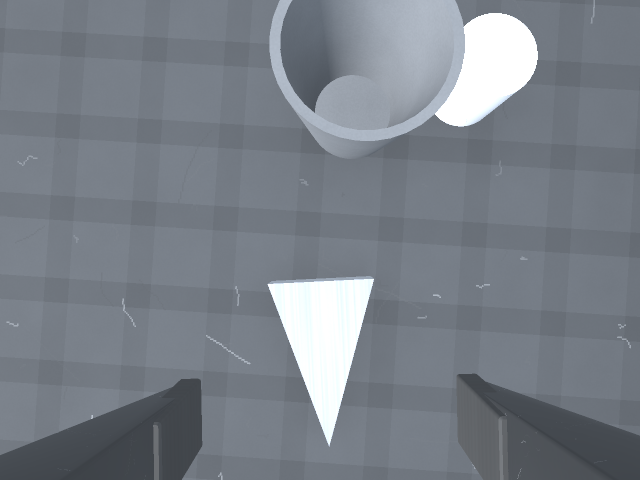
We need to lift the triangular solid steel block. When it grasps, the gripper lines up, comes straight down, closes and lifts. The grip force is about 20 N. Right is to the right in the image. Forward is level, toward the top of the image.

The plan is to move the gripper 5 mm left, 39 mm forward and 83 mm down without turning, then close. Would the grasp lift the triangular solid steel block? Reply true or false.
false

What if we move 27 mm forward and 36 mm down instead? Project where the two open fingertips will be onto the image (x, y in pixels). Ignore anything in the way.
(231, 300) and (425, 296)

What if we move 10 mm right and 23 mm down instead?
(251, 384) and (463, 381)

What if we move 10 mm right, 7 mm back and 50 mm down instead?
(263, 379) and (442, 376)
